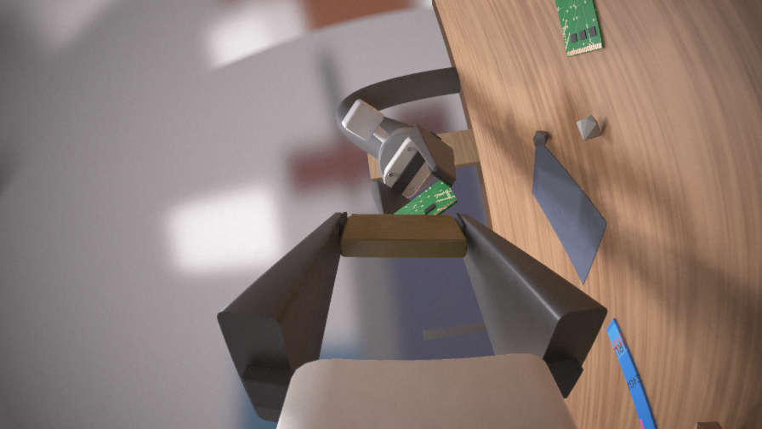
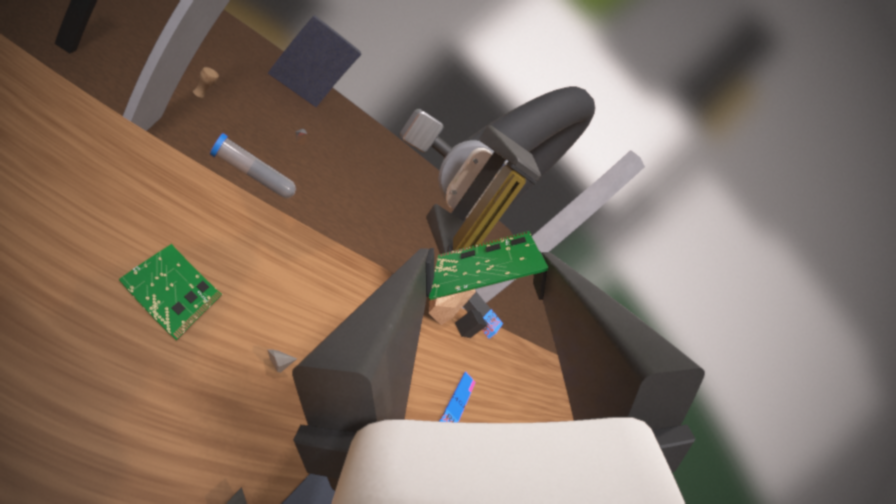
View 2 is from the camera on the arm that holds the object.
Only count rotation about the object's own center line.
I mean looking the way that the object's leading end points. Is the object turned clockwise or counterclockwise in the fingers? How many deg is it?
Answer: 17° counterclockwise
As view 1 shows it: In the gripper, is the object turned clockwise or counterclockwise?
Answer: Clockwise
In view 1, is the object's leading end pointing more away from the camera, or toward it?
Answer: Toward
